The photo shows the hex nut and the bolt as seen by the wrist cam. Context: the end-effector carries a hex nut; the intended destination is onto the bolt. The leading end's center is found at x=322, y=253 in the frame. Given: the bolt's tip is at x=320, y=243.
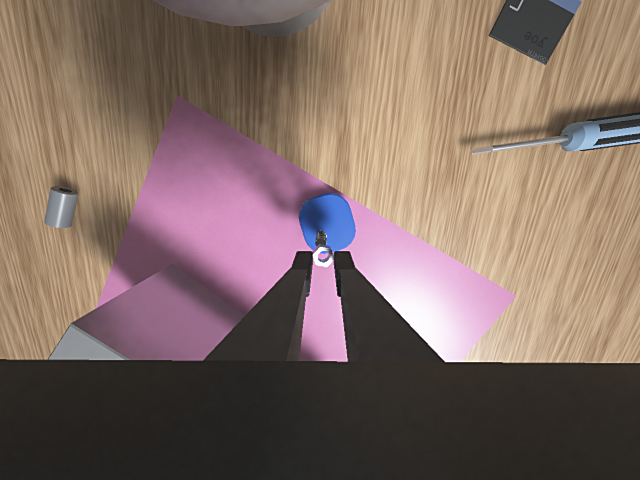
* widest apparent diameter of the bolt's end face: 11 px
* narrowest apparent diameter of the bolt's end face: 11 px
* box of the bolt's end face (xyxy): [315, 237, 326, 248]
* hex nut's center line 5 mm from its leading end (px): x=323, y=256
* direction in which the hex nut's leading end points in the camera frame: [-0.12, -0.28, 0.95]
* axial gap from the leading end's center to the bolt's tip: 1 mm
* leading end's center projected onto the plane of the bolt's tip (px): x=322, y=253
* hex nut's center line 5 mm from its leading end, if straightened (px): x=322, y=256

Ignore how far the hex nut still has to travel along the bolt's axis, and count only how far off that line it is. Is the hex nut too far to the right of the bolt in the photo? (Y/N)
Y

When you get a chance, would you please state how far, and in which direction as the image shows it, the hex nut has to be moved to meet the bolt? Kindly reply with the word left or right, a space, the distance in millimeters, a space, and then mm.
left 1 mm

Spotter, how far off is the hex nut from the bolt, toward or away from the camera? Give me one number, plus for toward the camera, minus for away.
-5 mm

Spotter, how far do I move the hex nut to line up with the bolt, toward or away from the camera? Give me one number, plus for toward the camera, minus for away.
+5 mm
